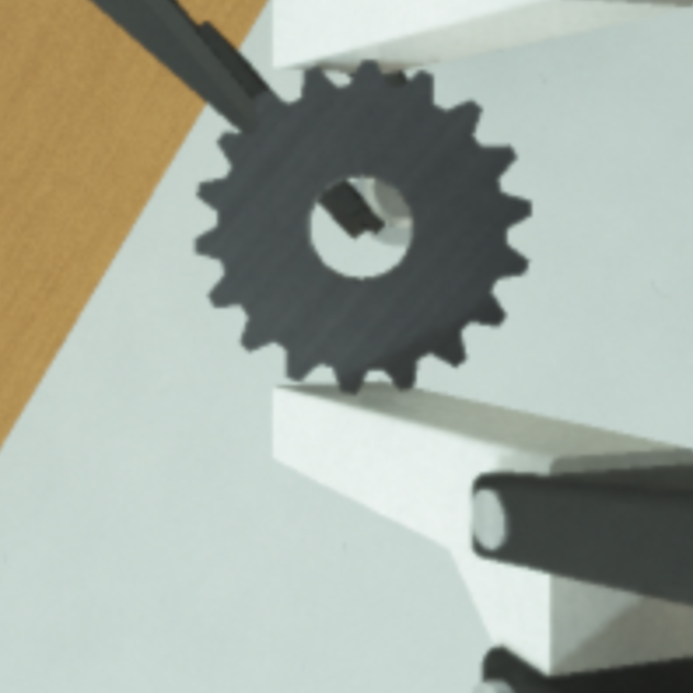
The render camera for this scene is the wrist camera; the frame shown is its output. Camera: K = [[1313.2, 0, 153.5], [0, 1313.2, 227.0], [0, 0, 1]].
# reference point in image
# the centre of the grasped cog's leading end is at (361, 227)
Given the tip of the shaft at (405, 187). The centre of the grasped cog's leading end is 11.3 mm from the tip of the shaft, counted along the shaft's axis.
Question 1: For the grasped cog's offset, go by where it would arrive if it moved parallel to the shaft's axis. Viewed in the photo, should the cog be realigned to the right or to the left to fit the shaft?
Right
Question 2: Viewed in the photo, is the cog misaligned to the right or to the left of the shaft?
Left
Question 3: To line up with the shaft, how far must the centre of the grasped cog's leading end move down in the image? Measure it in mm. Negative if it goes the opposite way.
-5
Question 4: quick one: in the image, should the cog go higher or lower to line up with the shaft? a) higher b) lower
a
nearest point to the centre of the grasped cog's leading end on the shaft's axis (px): (406, 184)
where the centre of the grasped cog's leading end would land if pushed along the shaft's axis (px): (362, 227)
